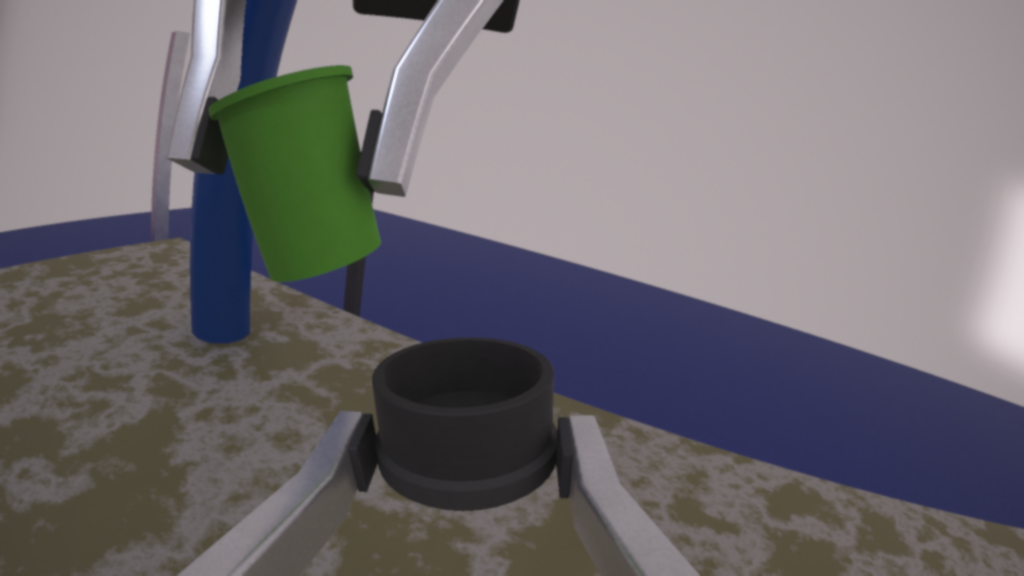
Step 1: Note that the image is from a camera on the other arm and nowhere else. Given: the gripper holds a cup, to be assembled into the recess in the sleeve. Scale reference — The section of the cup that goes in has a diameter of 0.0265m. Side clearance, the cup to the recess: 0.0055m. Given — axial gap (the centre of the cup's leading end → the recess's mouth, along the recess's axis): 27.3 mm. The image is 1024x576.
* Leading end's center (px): [325, 257]
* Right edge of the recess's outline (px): [538, 360]
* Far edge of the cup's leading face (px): [330, 244]
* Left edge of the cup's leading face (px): [271, 274]
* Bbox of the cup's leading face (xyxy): [270, 237, 380, 282]
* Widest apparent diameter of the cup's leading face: 116 px
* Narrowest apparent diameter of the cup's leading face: 26 px
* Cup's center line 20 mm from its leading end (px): [300, 171]
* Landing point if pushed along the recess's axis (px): [338, 370]
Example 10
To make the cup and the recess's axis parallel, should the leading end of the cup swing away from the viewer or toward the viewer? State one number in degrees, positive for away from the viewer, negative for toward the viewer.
-4
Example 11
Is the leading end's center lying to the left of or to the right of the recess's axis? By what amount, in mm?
29.5 mm left
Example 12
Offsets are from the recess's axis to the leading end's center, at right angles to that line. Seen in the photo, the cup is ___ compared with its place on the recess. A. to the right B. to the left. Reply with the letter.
B
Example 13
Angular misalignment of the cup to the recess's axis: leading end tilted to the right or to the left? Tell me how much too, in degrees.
12° right
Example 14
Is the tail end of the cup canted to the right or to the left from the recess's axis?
Left
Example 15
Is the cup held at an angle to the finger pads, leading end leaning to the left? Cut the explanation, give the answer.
No
